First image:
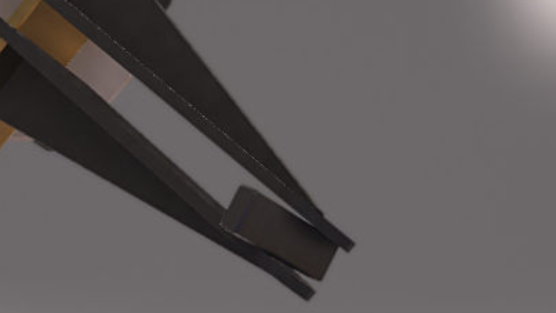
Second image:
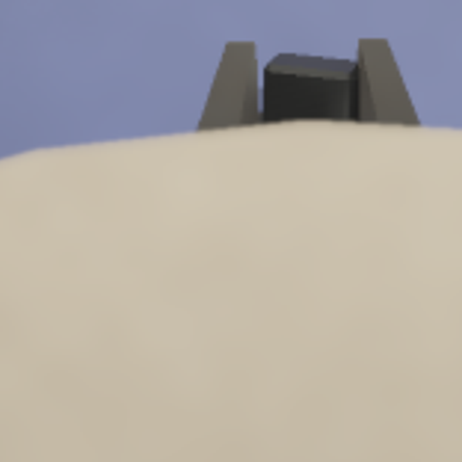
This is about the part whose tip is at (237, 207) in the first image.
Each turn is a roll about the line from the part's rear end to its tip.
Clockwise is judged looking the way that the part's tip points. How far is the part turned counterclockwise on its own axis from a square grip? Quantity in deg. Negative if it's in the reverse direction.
-13

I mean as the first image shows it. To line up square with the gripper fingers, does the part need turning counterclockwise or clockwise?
Clockwise

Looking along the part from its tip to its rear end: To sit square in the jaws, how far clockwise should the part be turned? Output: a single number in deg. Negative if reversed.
+13

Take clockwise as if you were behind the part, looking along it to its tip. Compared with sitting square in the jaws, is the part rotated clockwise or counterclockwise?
Clockwise
